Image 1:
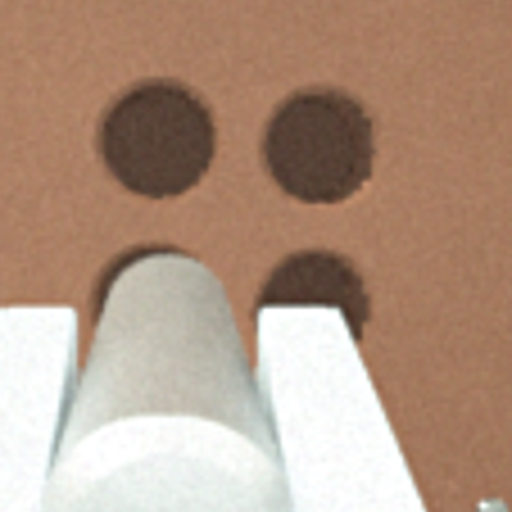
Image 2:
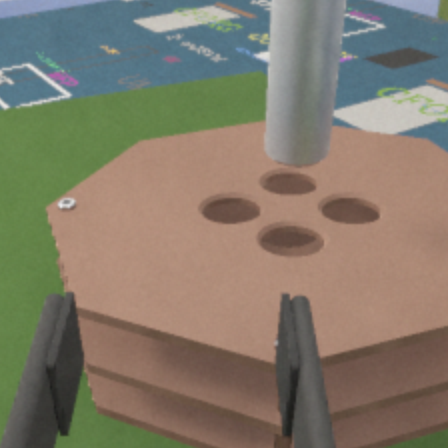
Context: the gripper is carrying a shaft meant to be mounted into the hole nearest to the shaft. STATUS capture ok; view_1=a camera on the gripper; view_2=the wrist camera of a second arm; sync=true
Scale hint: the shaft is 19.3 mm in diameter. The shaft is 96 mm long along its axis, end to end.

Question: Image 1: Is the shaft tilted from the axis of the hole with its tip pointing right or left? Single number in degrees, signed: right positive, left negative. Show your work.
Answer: Tip at [167, 314]
50 mm back along its center line: [167, 394]
If it were straight, that would be at [174, 368]
The difference has a component of 6.7 px left
At about 9.04 px/mm, that's 6.7 / 9.04 = 0.7 mm
Its rear end leans asin(0.7 / 50) = 1° that way, so its tip points right
Answer: 1
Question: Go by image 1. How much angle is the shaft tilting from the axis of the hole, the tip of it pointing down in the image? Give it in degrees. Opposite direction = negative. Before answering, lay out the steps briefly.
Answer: Tip at [167, 314]
50 mm back along its center line: [167, 394]
If it were straight, that would be at [174, 368]
The difference has a component of 25.9 px down in the image
At about 8.89 px/mm, that's 25.9 / 8.89 = 2.9 mm
Its rear end leans asin(2.9 / 50) = 3° that way, so its tip points up in the image
Answer: -3
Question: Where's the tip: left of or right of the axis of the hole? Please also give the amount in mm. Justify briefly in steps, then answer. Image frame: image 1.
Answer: Tip at [167, 314], hole at [153, 305]
Gap along the axis ≈ 26.9 mm
Pushed straight in, it lands at [165, 297]
Its miss has a component of 12.1 px right
Scale that way ≈ 5.59 px/mm
Offset = 12.1 / 5.59 = 2.2 mm
Answer: 2.2 mm right
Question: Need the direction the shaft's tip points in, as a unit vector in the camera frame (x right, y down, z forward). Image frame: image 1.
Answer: [0.00, -0.18, 0.98]
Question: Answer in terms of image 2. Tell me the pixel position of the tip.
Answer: [296, 155]
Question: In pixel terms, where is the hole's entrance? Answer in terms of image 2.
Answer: [292, 238]
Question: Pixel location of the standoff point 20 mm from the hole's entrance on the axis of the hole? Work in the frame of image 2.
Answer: [294, 180]
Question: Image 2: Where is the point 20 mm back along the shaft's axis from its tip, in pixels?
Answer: [301, 89]
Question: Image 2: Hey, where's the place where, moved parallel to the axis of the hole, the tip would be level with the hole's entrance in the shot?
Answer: [293, 233]
